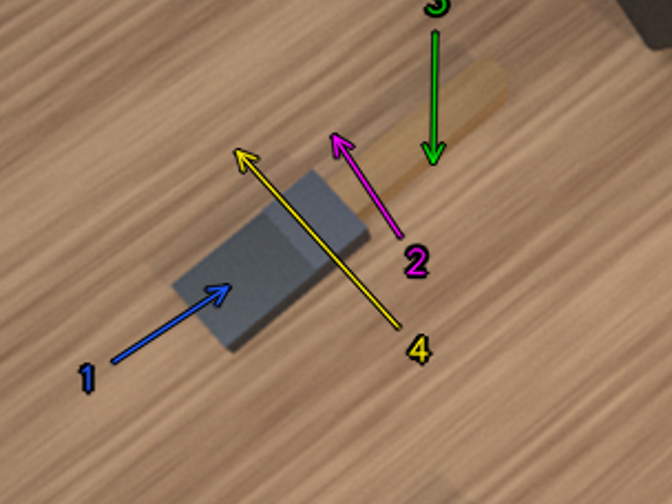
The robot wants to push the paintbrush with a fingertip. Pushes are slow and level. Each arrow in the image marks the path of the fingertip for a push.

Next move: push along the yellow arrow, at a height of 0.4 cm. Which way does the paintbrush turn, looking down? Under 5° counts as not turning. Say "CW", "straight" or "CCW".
CW
